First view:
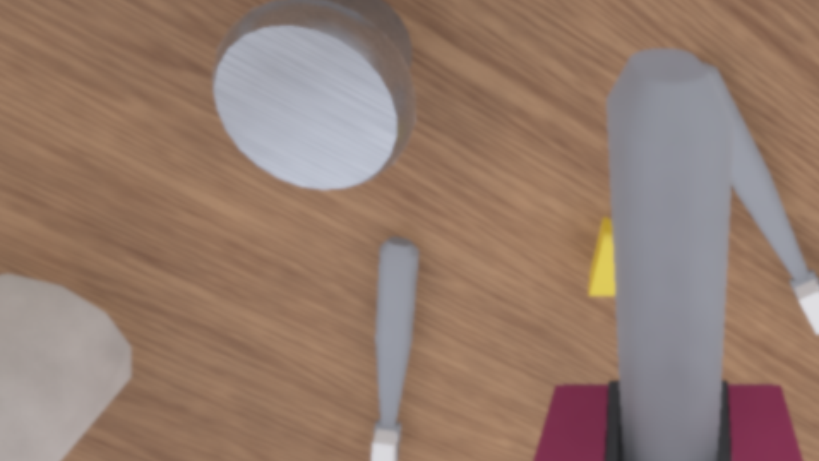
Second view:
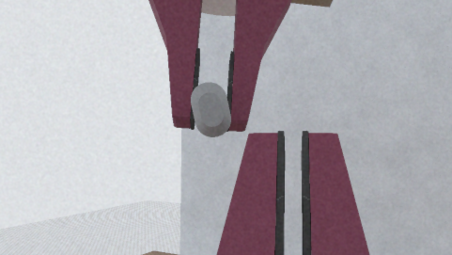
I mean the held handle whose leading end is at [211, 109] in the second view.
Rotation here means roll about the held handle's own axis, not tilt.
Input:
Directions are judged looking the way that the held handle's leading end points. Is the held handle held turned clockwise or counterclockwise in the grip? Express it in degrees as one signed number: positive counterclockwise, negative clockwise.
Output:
-16
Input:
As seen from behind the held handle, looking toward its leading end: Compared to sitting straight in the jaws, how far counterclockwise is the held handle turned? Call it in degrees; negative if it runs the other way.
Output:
-16
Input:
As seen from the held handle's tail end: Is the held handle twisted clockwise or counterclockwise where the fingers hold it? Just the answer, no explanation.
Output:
Clockwise
